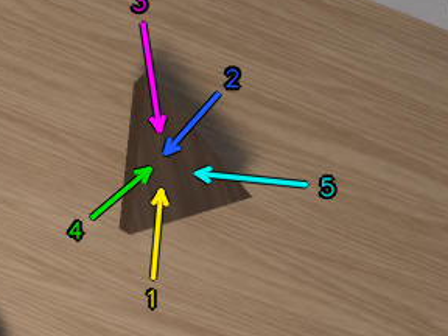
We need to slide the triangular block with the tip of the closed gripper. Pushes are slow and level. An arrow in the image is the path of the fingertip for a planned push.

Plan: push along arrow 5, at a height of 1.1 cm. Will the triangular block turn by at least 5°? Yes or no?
Yes
